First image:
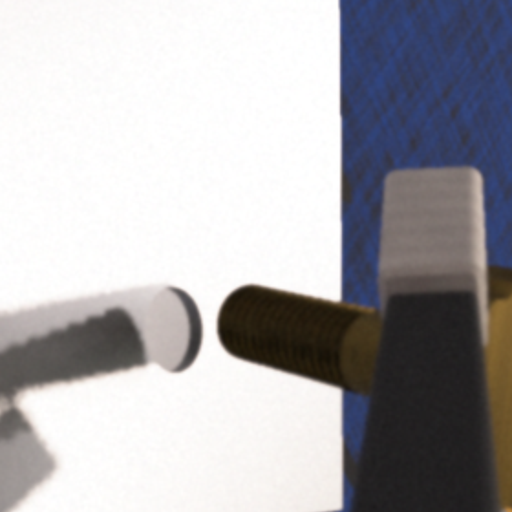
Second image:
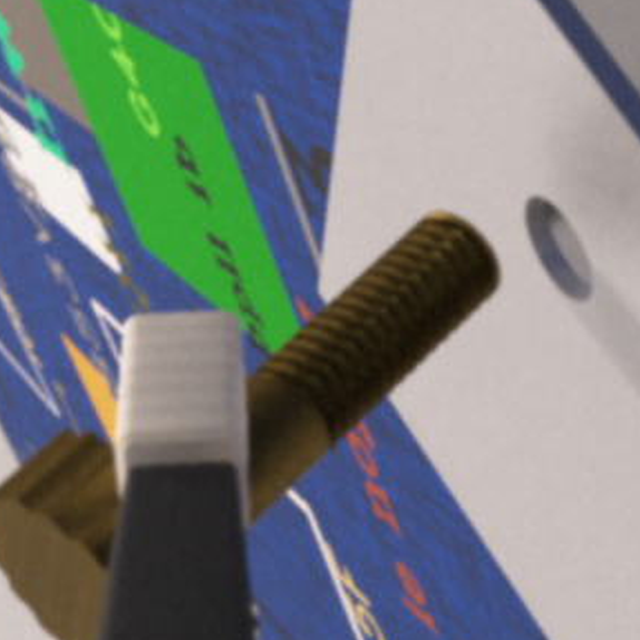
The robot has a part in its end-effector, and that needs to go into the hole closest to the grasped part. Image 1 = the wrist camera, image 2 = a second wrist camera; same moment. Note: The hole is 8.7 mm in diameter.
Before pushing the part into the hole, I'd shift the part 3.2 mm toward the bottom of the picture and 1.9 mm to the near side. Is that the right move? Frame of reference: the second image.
Not yet. Tilt the part's rear end 12° toward the top of the picture and 15° to the far side, pivoting on its tip. Then make that move, and slide it straight in.
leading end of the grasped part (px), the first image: (247, 321)
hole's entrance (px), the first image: (174, 330)
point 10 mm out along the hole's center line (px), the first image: (256, 328)
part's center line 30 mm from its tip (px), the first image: (453, 373)
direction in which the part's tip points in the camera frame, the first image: [-0.70, -0.17, 0.70]
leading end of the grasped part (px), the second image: (461, 253)
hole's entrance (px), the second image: (558, 249)
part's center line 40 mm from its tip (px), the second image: (82, 606)
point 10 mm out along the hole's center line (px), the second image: (444, 312)
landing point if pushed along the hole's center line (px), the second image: (529, 215)
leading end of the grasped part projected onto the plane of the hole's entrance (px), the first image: (199, 322)
